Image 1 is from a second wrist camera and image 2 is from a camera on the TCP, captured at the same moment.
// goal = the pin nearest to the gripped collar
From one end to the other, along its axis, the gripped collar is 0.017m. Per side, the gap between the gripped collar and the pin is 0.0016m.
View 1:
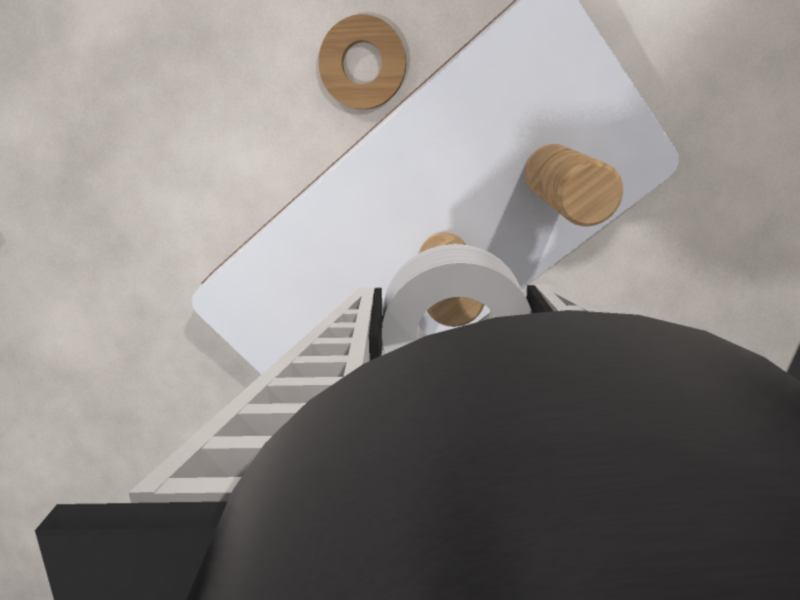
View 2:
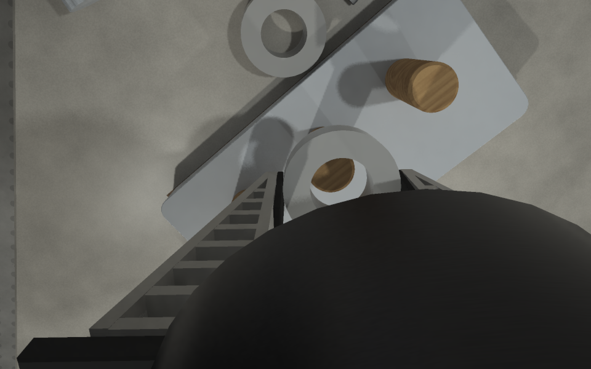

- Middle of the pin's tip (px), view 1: [455, 300]
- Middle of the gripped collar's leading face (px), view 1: [452, 310]
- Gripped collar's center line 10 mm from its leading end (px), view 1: [455, 324]
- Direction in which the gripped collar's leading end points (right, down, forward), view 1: [0.00, -0.41, 0.91]
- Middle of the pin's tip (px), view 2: [331, 170]
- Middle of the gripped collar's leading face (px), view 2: [337, 178]
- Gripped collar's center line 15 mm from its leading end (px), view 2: [341, 187]
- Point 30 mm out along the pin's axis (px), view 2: [337, 192]
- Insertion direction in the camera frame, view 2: [0.00, -0.30, 0.95]
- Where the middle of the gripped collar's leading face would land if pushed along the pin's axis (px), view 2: [335, 171]
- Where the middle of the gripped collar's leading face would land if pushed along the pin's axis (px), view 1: [449, 298]
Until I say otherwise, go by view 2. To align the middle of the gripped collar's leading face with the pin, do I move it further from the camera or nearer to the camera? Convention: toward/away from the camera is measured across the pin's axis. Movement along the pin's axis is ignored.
Nearer
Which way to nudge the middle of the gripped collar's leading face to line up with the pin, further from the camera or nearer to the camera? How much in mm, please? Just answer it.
Nearer, 1.0 mm
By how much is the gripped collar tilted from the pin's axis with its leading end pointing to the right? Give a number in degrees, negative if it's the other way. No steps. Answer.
-1
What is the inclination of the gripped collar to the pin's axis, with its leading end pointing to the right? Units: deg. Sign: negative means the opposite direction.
-1
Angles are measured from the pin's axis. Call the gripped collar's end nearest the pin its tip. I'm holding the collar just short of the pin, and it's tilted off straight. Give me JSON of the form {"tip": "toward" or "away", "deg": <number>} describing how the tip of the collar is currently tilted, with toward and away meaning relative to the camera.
{"tip": "away", "deg": 3}
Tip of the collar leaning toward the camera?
No
